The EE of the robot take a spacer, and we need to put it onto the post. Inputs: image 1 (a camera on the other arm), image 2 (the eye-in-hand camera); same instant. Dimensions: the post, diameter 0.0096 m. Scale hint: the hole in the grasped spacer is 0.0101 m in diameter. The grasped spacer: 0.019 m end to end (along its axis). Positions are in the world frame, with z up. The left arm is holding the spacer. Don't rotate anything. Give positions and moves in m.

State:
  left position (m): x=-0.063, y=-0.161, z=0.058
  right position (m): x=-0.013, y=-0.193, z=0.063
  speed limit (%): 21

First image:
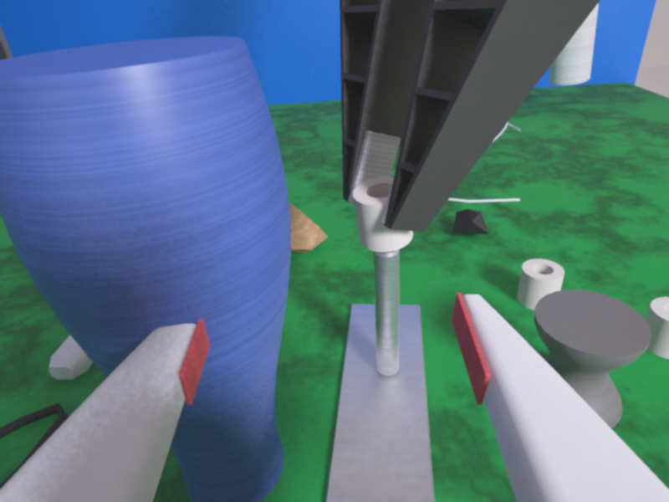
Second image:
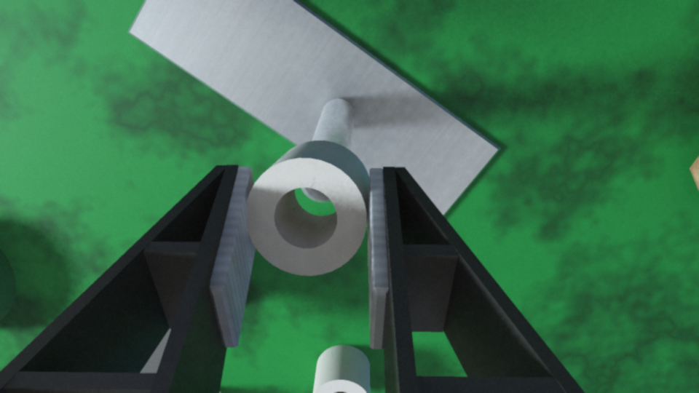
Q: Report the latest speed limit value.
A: 21%
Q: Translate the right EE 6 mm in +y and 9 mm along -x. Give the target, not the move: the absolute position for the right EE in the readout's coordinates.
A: x=-0.022, y=-0.187, z=0.063
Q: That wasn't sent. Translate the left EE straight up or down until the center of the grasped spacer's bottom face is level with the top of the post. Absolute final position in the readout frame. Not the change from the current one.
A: x=-0.063, y=-0.161, z=0.053
